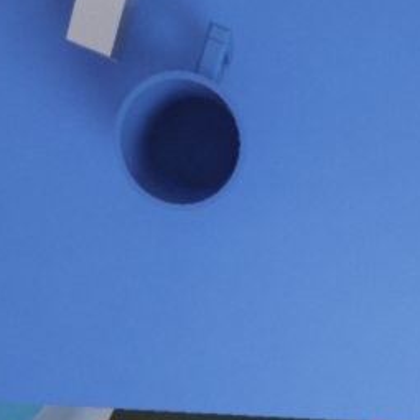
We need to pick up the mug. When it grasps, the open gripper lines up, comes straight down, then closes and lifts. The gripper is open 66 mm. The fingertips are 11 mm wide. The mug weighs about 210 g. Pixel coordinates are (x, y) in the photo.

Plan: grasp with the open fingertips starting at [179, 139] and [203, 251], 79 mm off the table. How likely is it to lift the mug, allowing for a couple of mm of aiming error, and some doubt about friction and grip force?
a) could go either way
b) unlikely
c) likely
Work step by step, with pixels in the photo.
Way in: clear.
The fingers overlap it by 21 mm from their tips.
Width at the pads: 4 mm
Once gripped, the pads press on it head-on.
Weight: about 210 g
Center of mass: [194, 134], 39 mm horizontally from the middle of where it's gripped
The pads can hold that.
Answer: c
